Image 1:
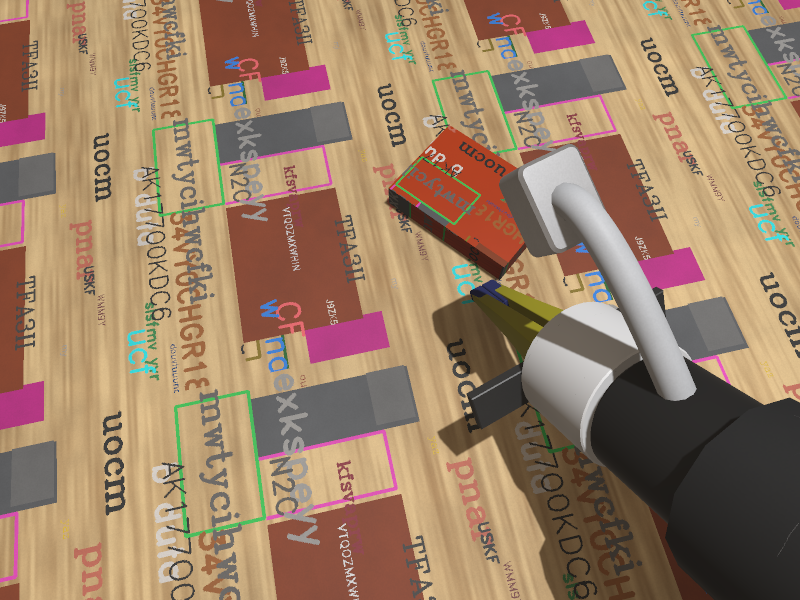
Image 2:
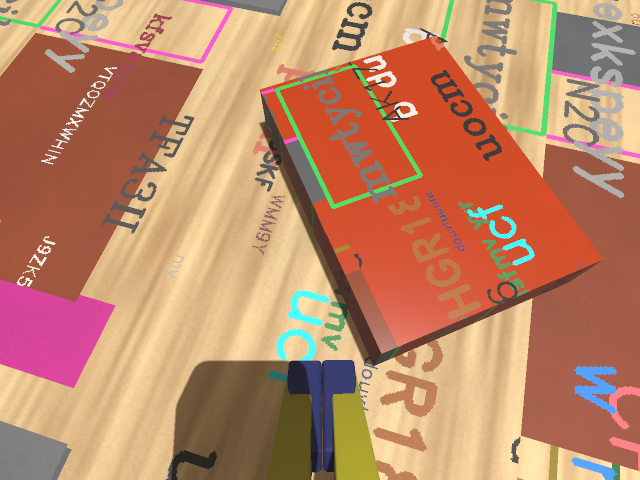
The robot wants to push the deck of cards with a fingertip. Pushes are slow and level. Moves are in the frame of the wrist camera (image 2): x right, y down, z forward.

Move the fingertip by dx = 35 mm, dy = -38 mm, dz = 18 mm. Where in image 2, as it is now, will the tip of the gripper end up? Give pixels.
[434, 230]

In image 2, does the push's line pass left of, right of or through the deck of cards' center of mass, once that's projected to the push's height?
Right of it

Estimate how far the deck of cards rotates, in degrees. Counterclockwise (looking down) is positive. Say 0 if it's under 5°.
34
